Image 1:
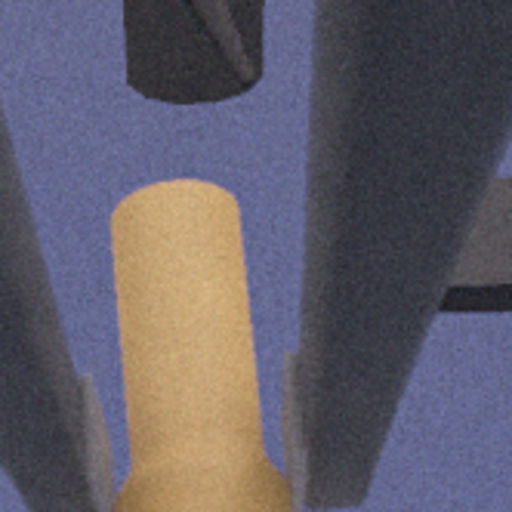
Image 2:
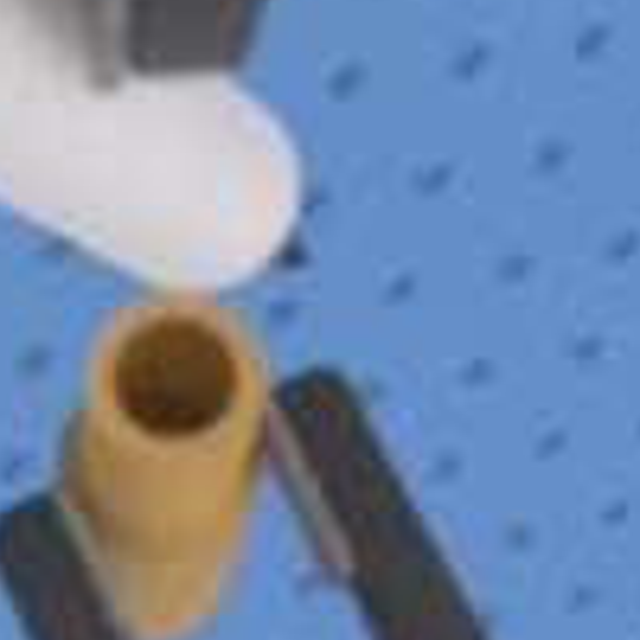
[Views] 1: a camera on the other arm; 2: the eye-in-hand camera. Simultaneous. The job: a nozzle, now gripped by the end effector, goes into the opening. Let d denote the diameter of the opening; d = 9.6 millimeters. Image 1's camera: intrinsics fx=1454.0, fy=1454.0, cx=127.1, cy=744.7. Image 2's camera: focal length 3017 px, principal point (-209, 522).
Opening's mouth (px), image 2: (174, 378)
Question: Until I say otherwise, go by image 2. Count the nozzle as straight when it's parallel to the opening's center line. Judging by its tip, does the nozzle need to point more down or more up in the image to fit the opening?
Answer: down
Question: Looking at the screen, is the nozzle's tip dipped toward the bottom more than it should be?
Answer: No
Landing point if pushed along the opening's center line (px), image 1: (263, 213)
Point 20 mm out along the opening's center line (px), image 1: (159, 55)
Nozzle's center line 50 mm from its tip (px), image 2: (92, 117)
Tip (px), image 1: (249, 85)
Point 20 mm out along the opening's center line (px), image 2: (187, 312)
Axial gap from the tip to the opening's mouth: 16 mm
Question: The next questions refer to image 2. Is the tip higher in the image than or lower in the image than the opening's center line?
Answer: Higher
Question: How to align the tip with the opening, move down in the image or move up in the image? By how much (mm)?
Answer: Down, 5 mm
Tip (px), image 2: (299, 259)
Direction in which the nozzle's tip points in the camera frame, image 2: [0.39, 0.08, 0.92]
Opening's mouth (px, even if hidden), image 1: (174, 218)
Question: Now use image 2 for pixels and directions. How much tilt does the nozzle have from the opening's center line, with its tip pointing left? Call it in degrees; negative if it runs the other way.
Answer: -18
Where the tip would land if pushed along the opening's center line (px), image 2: (281, 314)
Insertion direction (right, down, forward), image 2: [0.08, 0.18, 0.98]
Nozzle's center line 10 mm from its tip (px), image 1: (212, 16)
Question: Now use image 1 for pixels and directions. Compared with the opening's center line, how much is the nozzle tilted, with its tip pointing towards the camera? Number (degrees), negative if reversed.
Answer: +2
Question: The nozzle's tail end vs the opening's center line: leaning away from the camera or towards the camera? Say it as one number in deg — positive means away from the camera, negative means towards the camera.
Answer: +2
